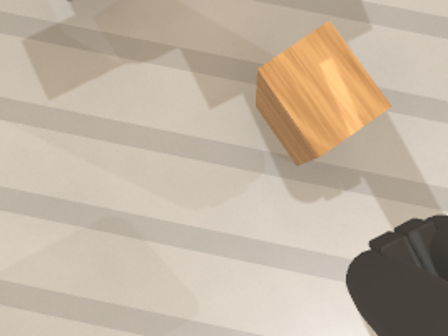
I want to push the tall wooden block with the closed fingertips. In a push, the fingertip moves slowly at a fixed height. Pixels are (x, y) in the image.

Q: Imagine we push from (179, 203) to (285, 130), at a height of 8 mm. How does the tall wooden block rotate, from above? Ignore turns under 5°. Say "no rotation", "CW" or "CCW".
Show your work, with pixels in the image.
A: In the image, it goes mostly right.
The center of mass is at (310, 106). Projected to the push's height, it's at (302, 116).
The push's line passes through the center of mass.
Pushing right, through the center of mass, slides it with almost no turn.
Answer: no rotation
